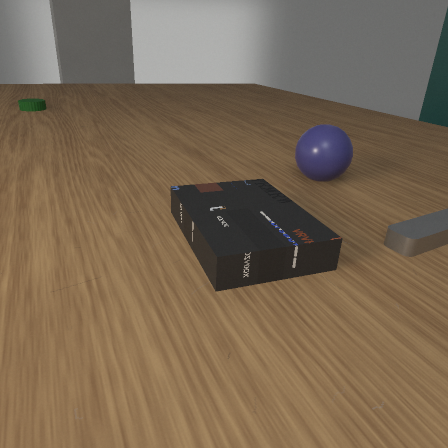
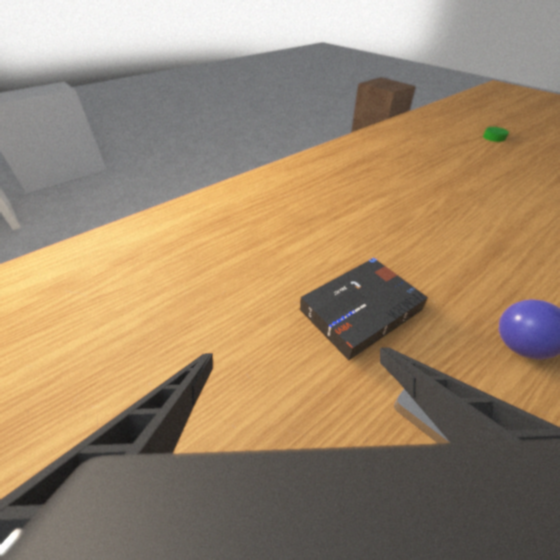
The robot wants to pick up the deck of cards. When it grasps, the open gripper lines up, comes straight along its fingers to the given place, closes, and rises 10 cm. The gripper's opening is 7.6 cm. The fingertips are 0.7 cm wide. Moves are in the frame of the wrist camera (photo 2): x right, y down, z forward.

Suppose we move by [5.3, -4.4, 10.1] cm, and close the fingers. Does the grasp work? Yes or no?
No
